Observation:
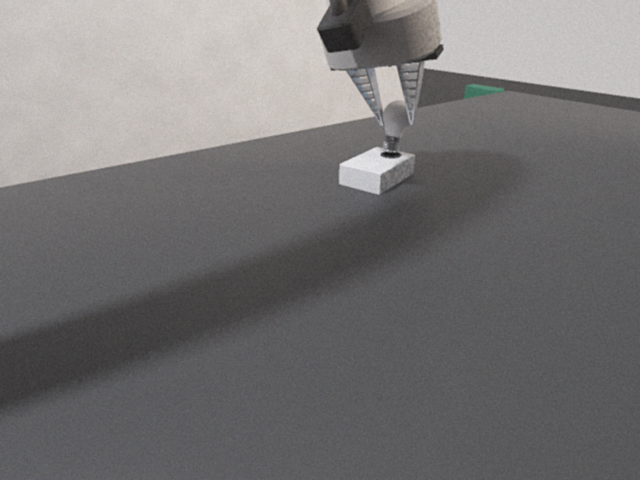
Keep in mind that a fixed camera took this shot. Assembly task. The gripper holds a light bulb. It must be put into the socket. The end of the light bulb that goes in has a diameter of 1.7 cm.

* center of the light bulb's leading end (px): (390, 149)
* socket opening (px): (390, 154)
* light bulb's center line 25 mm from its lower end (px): (395, 126)
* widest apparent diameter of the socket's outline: 17 px
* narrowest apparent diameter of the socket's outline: 5 px
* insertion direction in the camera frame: [0.01, 0.87, 0.48]
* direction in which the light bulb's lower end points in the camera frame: [-0.11, 0.83, 0.55]
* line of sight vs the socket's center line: 72.3°
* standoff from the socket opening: 5.2 mm
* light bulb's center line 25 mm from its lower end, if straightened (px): (392, 125)
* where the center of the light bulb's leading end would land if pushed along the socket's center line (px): (390, 154)

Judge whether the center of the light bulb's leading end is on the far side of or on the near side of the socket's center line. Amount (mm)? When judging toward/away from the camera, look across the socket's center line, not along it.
Can't tell exactly from this view: probably between 12.0 mm to the near side and 3.0 mm to the far side. I'd look again from closer, or from another side.

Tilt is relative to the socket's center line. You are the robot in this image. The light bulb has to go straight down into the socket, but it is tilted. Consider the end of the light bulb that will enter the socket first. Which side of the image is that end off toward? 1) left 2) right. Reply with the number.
1

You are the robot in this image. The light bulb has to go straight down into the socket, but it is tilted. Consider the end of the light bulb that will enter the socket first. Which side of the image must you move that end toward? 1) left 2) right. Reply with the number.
2
